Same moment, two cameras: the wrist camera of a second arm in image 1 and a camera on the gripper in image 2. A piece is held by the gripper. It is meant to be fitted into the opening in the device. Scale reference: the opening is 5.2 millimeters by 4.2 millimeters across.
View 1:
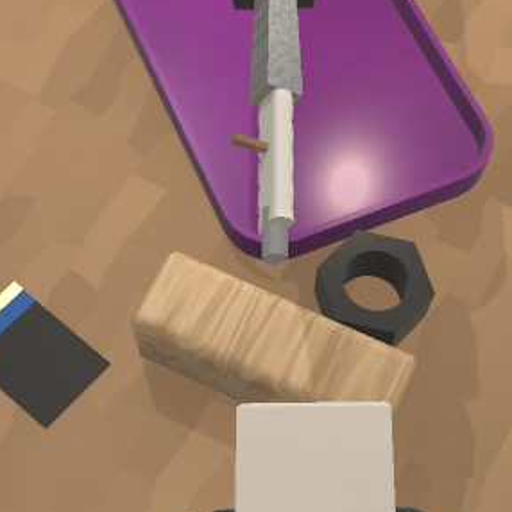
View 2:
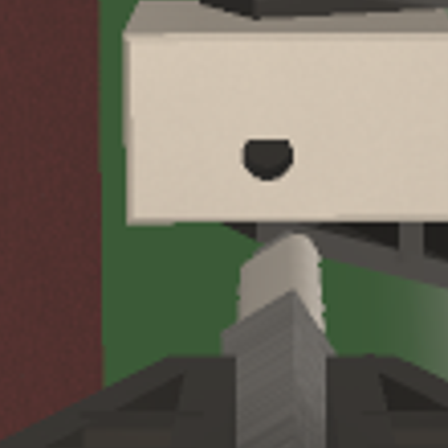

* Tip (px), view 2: (279, 251)
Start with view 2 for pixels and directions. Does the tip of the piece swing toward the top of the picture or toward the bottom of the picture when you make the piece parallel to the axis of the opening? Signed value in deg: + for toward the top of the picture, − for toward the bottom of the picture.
0
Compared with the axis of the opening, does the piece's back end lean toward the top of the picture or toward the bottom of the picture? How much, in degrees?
0°
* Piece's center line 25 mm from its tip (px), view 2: (279, 326)
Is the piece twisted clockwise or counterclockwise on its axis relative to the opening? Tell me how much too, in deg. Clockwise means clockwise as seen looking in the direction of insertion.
32° counterclockwise
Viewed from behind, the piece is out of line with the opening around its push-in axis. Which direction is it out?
Counterclockwise
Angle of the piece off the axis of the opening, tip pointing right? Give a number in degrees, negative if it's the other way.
0
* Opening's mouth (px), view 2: (267, 155)
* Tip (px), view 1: (275, 259)
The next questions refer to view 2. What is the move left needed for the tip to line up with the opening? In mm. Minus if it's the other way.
1.2
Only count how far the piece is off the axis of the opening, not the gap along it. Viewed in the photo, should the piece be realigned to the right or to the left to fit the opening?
Left
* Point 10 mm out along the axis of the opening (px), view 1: (295, 376)
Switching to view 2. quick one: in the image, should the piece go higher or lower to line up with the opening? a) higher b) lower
a
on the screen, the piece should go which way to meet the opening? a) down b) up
b
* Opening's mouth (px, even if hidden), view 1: (295, 436)
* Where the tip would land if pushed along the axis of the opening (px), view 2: (278, 182)
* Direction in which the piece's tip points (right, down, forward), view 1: [0.01, 0.96, -0.28]
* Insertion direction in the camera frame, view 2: [0.02, -0.17, 0.98]
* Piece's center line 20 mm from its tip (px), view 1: (275, 152)
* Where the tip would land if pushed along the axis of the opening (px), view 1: (276, 435)
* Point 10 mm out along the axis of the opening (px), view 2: (267, 175)
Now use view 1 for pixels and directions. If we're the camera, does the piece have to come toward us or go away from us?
away from us
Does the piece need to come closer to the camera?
No.
